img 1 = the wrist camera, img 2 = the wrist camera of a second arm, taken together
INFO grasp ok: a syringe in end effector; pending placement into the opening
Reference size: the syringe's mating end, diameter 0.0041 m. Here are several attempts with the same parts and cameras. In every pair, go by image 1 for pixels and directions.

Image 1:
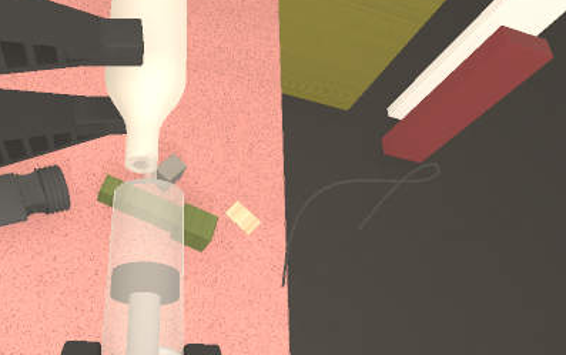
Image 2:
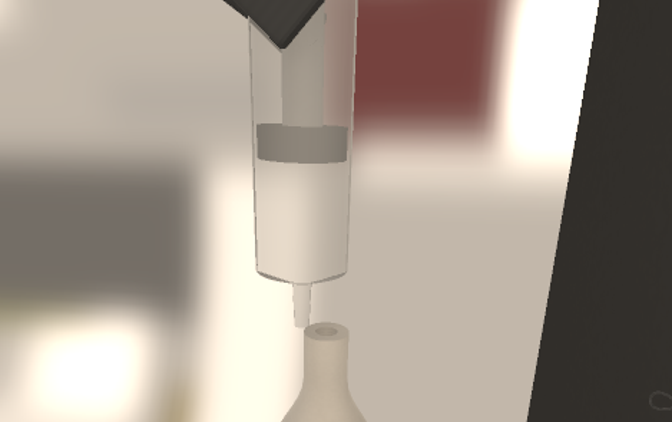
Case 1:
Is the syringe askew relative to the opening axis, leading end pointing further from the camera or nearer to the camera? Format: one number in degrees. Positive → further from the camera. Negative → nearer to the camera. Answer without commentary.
0

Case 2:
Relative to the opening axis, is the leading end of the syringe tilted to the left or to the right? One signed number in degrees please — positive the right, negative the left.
0

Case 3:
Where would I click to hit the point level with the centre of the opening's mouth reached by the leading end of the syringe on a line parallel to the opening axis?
(150, 155)

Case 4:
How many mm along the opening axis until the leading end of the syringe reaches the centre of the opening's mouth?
0 mm

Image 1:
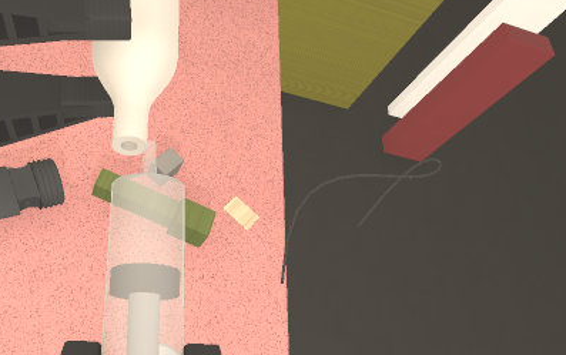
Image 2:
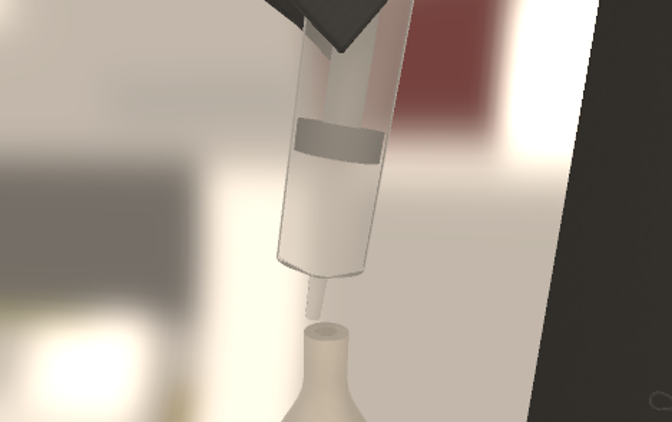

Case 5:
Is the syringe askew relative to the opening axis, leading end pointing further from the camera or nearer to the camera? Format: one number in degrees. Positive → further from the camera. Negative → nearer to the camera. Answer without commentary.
-7

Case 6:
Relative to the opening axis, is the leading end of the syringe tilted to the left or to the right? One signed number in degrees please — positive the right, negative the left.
-1

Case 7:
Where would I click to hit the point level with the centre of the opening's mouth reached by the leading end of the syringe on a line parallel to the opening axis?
(150, 140)

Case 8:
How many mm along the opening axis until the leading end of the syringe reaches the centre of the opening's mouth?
1 mm
